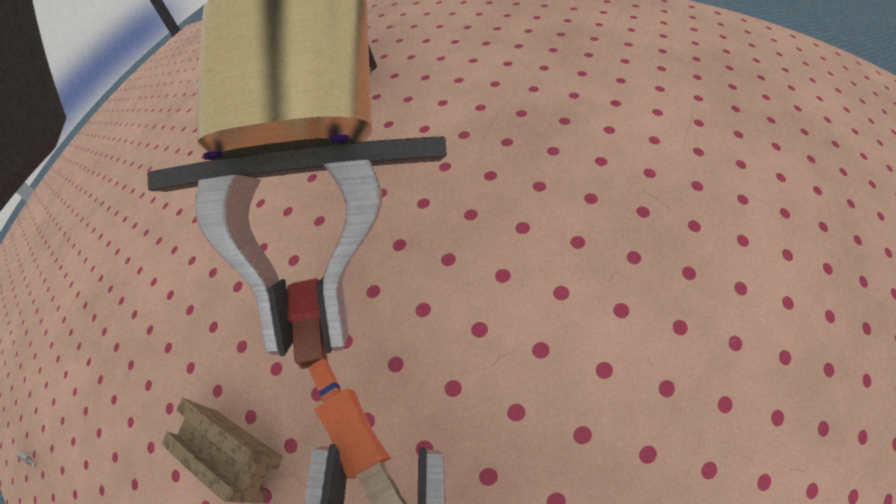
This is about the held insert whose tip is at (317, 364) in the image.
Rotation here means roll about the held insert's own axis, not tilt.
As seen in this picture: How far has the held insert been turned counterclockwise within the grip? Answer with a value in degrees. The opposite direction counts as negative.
+14
